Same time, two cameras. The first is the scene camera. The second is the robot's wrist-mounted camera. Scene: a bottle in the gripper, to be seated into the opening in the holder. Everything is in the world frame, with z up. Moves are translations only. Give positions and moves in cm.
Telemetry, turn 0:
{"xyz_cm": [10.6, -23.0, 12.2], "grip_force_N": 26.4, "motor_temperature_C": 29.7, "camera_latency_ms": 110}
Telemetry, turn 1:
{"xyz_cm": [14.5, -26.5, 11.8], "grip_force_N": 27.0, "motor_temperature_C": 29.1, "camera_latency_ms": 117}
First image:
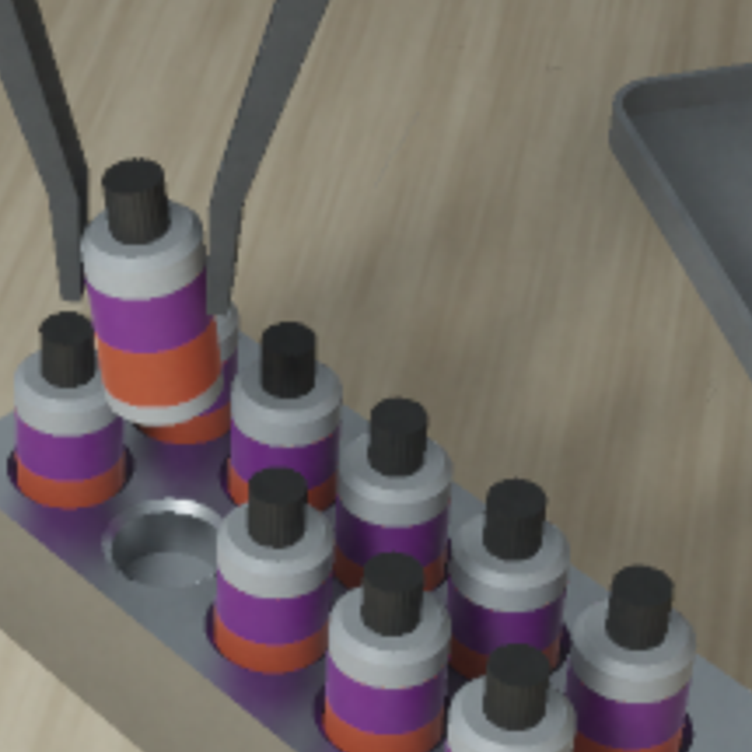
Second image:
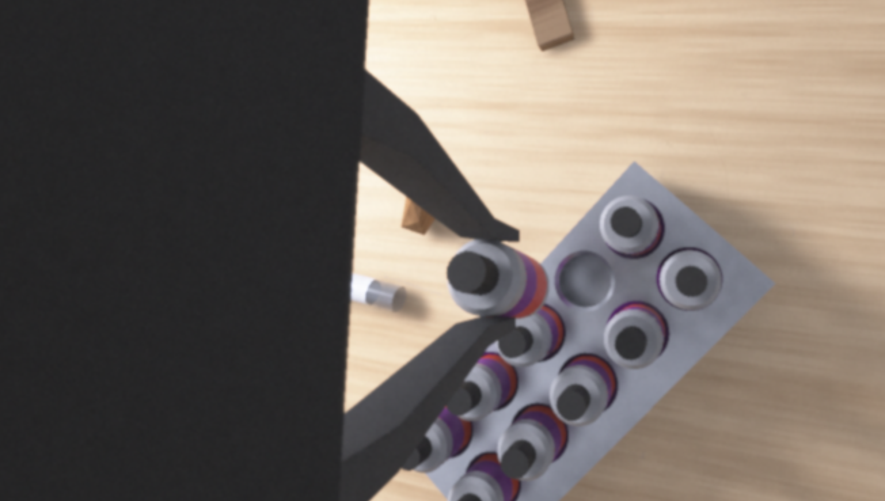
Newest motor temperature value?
29.1 C

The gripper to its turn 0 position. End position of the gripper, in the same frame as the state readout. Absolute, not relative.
[10.6, -23.0, 12.2]

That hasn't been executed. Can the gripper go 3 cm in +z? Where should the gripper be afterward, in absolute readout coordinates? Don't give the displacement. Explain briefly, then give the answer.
Now at [14.5, -26.5, 11.8]
Move by [0.0, 0.0, 3.0]
x: 14.5 + 0.0 = 14.5
y: -26.5 + 0.0 = -26.5
z: 11.8 + 3.0 = 14.8
Answer: [14.5, -26.5, 14.8]
